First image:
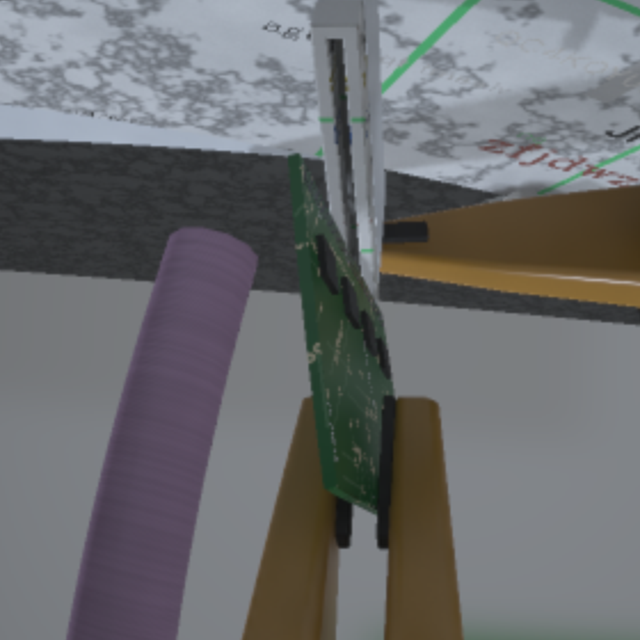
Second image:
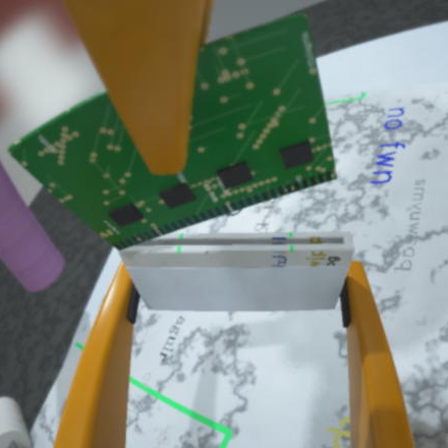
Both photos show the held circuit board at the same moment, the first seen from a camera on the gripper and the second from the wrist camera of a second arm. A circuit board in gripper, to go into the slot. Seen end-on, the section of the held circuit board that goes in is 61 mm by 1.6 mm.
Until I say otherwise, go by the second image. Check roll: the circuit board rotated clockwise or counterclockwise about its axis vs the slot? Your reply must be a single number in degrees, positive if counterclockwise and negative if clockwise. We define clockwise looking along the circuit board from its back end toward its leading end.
+9
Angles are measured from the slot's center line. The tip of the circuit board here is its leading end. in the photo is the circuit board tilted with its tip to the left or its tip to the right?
right
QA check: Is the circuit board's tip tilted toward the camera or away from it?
The tip is tilted 8° away from the camera.
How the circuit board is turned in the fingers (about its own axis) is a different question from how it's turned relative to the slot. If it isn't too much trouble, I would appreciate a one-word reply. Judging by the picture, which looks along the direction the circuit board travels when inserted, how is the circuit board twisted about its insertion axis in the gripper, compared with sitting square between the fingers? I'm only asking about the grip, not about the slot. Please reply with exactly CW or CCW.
CCW
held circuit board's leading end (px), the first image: (344, 251)
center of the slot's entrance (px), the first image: (348, 192)
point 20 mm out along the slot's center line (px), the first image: (337, 284)
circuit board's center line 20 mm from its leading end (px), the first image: (360, 367)
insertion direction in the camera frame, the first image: [0.01, -0.82, 0.57]
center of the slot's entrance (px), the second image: (233, 241)
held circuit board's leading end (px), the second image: (219, 214)
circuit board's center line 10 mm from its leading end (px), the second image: (204, 191)
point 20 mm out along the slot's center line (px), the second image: (228, 185)
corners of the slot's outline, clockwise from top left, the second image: (130, 239), (341, 237), (342, 243), (129, 245)
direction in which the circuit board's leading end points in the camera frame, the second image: [0.26, 0.49, 0.83]
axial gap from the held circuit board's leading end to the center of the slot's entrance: 11 mm
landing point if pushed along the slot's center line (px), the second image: (223, 242)
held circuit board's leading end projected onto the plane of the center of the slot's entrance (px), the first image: (350, 204)
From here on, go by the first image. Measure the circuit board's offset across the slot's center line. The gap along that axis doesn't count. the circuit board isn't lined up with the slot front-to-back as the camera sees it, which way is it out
back, away from the camera
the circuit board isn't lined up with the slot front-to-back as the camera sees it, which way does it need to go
forward, toward the camera
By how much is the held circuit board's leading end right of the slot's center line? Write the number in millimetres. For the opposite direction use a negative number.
+1
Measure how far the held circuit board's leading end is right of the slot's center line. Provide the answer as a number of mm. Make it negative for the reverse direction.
+1
